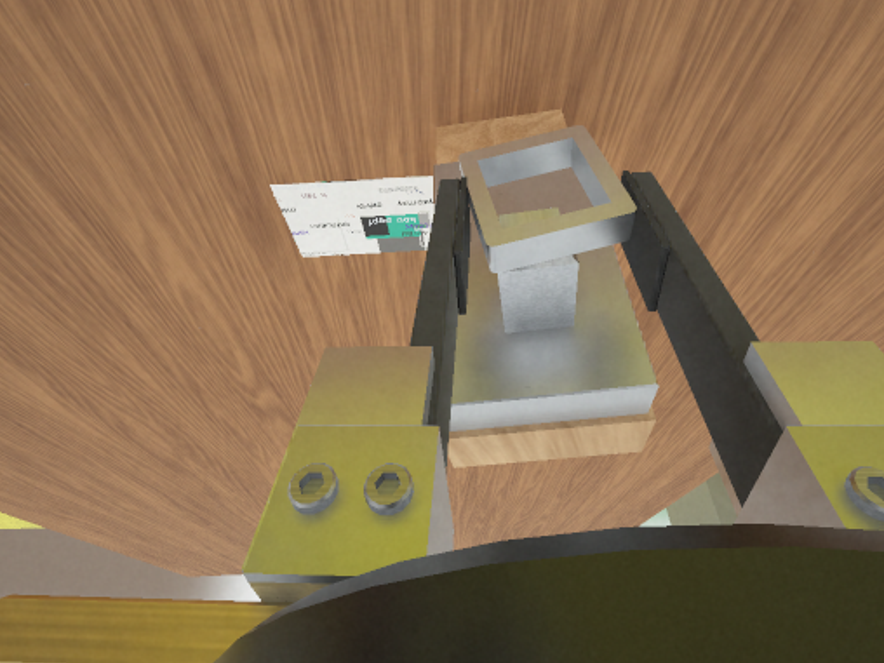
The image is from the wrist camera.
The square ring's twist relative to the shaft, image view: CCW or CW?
CCW

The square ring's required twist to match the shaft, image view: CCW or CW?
CW

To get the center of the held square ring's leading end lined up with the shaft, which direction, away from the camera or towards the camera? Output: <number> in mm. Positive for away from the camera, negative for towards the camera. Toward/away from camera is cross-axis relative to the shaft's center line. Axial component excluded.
-7.8

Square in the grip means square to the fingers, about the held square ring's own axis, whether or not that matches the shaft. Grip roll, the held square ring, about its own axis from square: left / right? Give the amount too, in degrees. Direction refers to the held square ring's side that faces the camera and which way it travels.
Right, 13.1°

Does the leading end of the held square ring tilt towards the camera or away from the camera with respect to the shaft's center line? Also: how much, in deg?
0.0°

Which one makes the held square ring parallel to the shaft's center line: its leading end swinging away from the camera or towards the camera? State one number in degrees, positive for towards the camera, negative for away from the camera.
0.0

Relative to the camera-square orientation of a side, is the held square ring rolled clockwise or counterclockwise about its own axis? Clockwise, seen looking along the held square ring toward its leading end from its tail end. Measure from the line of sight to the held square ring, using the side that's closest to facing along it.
Counterclockwise

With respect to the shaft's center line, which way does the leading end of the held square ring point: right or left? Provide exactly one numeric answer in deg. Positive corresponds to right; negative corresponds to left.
0.0
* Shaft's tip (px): [532, 233]
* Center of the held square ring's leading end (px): [540, 208]
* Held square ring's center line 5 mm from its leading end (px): [540, 194]
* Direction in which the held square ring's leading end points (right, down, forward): [0.14, 0.62, 0.77]

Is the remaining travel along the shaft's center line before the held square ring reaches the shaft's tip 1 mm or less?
Yes
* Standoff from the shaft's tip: 0.5 mm
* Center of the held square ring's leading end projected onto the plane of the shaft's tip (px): [540, 210]
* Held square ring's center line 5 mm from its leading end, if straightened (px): [540, 194]
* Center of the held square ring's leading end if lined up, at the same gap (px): [532, 231]
